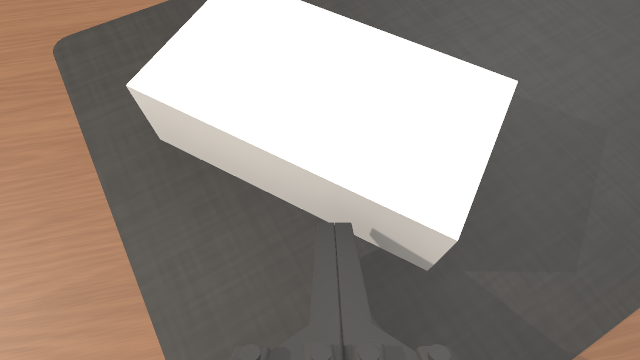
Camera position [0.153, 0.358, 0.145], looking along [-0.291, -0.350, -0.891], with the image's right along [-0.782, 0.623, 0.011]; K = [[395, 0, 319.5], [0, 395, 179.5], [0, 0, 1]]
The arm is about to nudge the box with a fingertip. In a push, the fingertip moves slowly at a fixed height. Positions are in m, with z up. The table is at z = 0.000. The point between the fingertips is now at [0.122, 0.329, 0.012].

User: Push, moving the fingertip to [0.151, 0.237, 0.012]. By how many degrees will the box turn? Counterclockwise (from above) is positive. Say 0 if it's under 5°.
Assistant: 0

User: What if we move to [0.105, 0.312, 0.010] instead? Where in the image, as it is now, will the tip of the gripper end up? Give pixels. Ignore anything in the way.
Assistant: [338, 188]

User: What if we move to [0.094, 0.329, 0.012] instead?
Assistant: [391, 202]

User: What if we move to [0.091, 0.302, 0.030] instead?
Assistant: [353, 122]
